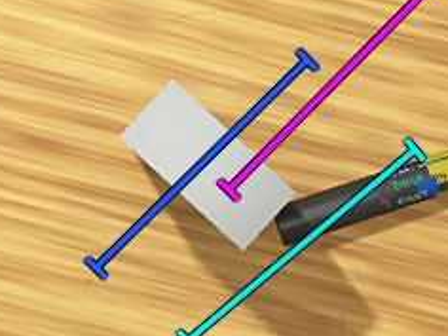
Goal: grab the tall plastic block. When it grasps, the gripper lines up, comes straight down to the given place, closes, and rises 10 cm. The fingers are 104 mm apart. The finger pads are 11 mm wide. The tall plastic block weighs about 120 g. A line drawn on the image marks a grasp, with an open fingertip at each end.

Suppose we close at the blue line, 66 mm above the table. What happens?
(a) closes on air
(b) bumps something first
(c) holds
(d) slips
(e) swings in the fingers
c
